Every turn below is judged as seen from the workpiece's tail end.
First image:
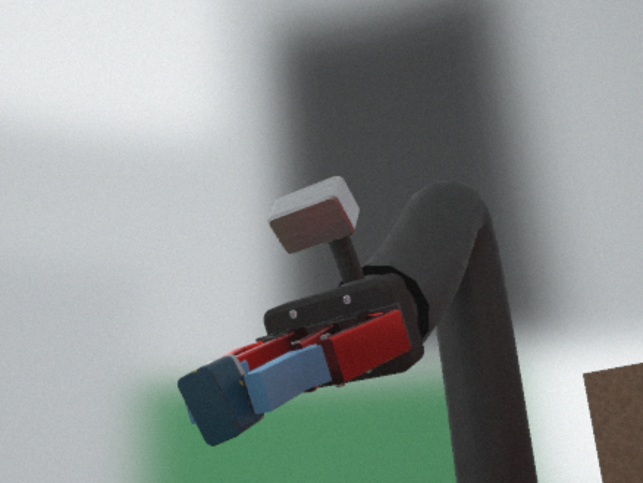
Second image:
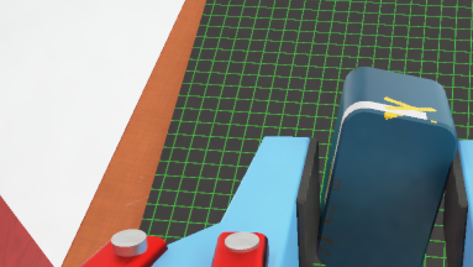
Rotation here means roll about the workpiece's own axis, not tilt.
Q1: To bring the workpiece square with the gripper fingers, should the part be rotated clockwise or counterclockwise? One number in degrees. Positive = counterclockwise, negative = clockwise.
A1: 11.5

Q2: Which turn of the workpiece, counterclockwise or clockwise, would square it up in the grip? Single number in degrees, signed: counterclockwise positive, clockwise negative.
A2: 11.5
